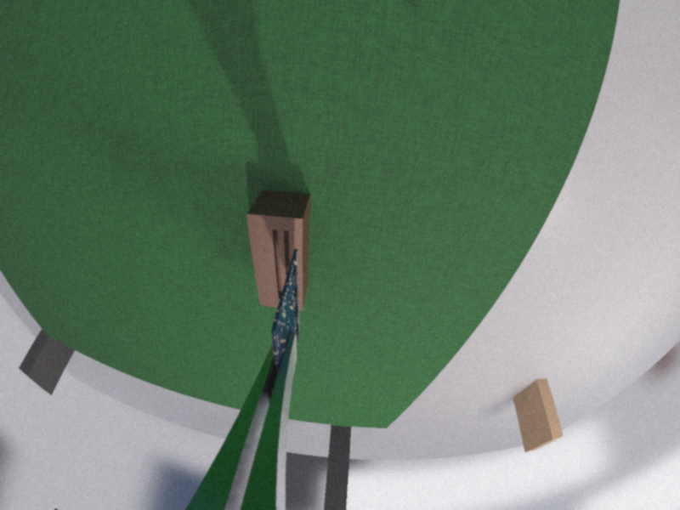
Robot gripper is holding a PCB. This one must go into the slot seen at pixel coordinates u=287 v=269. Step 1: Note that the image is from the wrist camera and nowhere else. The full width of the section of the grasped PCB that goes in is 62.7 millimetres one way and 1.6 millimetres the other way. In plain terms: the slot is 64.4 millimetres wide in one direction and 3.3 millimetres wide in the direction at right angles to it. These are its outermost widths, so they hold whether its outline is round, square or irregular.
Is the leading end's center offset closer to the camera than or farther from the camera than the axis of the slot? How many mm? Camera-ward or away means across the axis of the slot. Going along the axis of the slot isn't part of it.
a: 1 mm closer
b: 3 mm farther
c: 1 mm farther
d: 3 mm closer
d
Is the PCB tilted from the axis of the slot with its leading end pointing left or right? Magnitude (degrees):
0°
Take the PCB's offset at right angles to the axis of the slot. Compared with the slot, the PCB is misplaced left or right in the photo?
Right
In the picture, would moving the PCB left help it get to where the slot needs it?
Yes
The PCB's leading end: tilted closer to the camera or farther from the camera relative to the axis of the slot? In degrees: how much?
Farther, 12°
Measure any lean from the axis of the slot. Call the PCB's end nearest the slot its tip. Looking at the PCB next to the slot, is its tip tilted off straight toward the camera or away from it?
Its tip is tilted off away from the camera.
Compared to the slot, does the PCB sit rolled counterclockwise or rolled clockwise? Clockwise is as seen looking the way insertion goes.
Counterclockwise
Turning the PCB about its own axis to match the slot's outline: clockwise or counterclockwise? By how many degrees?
Clockwise, 2°
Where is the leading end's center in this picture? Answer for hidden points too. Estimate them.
[297, 293]
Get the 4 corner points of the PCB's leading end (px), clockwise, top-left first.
[294, 250], [297, 250], [299, 329], [297, 329]
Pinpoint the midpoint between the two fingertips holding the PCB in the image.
[287, 342]
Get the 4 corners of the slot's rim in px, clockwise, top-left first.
[283, 230], [288, 230], [291, 300], [287, 300]
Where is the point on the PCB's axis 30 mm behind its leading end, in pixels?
[290, 326]
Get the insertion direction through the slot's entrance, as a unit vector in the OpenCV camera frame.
[0.06, -0.63, 0.77]
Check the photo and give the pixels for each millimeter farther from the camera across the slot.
1.0
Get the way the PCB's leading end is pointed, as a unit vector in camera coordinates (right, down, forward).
[0.00, -0.47, 0.88]
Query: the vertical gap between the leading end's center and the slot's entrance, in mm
22 mm
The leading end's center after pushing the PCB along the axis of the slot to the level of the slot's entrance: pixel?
[302, 269]
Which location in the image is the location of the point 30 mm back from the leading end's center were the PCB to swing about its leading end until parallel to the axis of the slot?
[288, 333]
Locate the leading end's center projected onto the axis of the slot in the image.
[281, 293]
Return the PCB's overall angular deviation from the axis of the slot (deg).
12°
